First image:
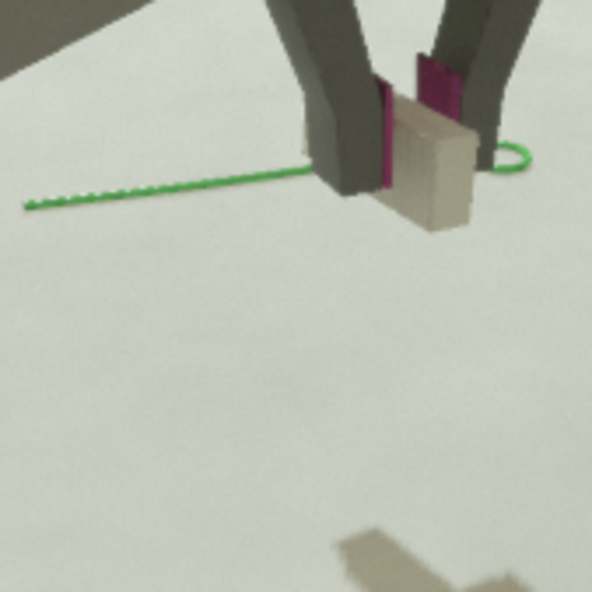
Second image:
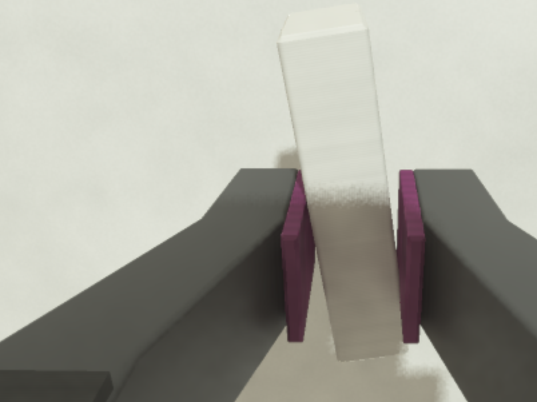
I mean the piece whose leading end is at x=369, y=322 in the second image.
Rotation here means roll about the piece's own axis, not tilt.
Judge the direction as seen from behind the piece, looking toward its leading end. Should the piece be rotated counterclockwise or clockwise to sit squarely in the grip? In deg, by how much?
clockwise, 3°
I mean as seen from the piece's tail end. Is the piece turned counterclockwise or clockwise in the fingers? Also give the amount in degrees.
counterclockwise, 3°
